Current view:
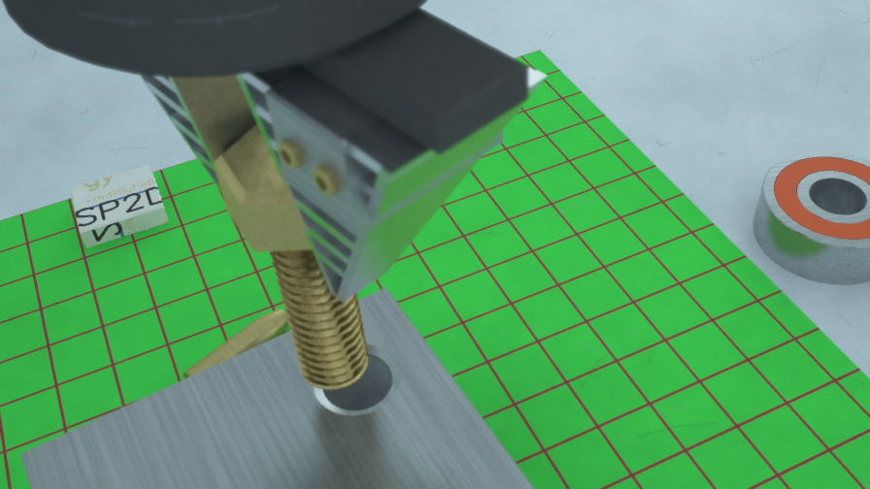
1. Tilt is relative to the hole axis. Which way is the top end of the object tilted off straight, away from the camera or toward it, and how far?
Away from the camera, 2 degrees
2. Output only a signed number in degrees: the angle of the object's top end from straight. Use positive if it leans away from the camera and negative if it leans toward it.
2
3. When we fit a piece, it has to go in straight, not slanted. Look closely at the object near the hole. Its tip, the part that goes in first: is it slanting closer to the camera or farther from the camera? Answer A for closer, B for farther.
A
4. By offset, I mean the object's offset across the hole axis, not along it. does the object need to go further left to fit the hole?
no
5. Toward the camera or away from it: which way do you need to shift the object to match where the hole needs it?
Away
